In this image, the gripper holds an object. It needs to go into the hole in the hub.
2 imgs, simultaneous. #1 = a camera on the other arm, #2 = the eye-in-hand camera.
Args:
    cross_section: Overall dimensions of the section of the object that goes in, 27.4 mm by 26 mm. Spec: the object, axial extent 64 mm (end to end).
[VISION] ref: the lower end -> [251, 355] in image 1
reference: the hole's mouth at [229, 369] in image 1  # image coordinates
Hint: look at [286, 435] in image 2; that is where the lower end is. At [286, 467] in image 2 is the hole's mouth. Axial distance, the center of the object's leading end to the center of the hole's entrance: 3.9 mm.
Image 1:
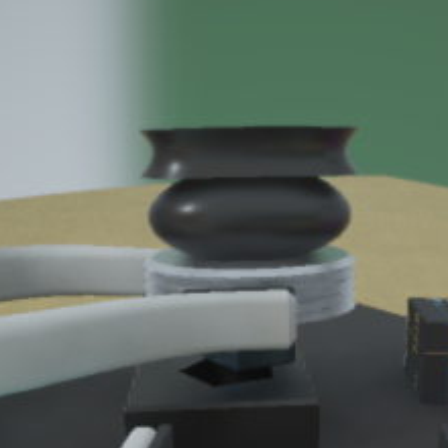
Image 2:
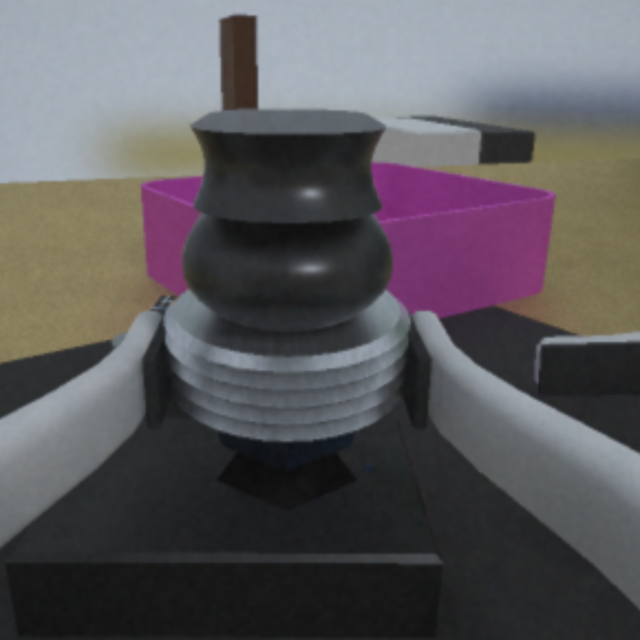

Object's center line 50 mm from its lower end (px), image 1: [249, 177]
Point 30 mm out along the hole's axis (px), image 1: [227, 265]
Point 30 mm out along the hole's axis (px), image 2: [286, 330]
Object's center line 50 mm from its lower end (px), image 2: [287, 197]
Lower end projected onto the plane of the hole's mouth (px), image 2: [286, 452]
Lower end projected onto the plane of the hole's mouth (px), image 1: [251, 368]
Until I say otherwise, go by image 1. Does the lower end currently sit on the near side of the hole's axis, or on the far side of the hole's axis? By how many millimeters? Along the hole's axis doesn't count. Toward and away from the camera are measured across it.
Far side, 0.2 mm
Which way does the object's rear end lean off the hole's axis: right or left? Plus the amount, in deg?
0°
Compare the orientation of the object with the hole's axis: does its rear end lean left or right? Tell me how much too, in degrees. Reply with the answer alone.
0°
